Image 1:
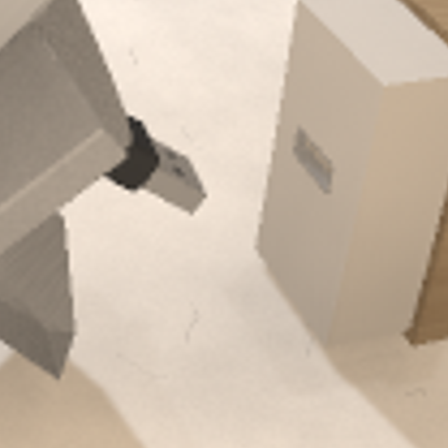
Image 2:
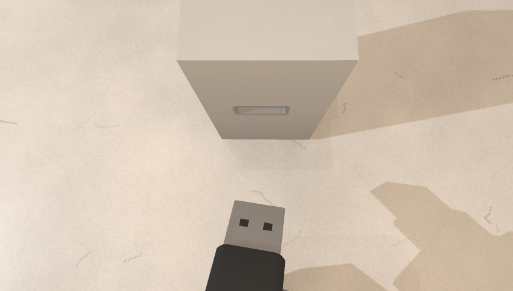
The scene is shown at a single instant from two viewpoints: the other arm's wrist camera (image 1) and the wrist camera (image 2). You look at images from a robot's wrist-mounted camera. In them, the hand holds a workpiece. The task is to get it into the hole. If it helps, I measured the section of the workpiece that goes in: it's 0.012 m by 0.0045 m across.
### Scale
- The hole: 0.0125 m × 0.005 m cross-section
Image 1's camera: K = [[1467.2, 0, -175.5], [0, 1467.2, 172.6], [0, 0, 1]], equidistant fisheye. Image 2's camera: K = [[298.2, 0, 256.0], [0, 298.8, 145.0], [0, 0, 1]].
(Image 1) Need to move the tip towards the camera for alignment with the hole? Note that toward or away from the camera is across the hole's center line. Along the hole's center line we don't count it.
yes
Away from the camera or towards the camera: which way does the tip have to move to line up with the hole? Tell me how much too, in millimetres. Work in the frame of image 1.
towards, 1.3 mm
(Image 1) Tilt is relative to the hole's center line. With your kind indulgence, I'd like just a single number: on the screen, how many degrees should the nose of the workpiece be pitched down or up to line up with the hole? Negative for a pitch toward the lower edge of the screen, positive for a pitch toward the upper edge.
+31°
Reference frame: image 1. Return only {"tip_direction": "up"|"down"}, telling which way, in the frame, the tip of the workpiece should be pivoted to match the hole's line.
{"tip_direction": "up"}
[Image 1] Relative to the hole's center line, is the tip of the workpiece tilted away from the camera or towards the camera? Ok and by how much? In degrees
away, 16°
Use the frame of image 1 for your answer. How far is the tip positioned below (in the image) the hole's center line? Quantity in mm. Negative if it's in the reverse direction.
1.2
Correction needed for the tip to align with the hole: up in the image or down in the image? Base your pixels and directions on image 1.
up
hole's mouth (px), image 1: (313, 159)
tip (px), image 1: (190, 186)
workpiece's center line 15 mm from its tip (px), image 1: (125, 150)
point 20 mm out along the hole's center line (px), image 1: (213, 175)
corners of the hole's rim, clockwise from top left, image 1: (299, 129), (331, 167), (326, 191), (295, 152)
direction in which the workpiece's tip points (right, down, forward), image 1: [0.85, 0.41, 0.34]
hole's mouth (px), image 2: (261, 110)
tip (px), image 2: (259, 208)
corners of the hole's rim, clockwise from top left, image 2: (235, 106), (286, 107), (285, 113), (237, 113)
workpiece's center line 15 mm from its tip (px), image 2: (248, 270)
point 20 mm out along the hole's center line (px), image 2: (260, 191)
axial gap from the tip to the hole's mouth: 24.0 mm
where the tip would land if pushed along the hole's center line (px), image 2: (260, 112)
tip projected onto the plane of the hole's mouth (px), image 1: (310, 167)
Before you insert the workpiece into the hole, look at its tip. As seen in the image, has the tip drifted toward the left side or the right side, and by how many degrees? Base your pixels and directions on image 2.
The right side, 8 degrees
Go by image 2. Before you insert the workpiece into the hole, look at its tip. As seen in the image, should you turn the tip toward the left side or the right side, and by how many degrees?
The left side, 8 degrees
